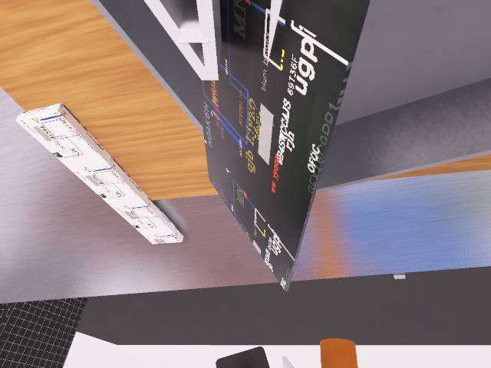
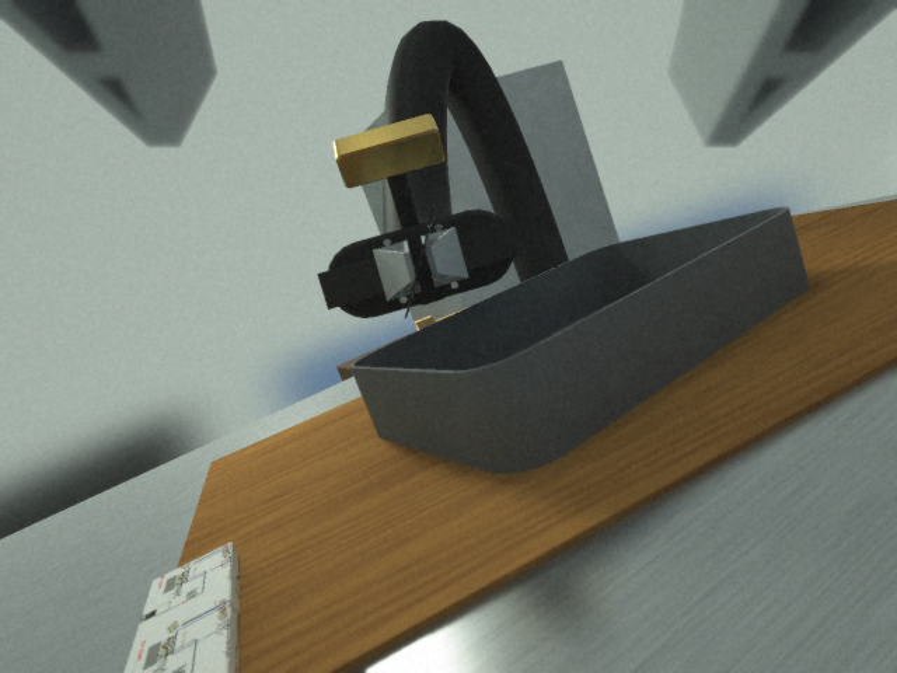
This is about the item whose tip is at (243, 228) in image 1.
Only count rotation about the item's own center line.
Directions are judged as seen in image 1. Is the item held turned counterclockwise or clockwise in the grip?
Counterclockwise
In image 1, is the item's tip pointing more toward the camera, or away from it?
Away
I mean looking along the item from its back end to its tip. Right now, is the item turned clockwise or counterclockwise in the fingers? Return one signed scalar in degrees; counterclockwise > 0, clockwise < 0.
30
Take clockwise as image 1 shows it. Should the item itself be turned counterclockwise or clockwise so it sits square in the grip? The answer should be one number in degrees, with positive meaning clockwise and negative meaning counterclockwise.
30
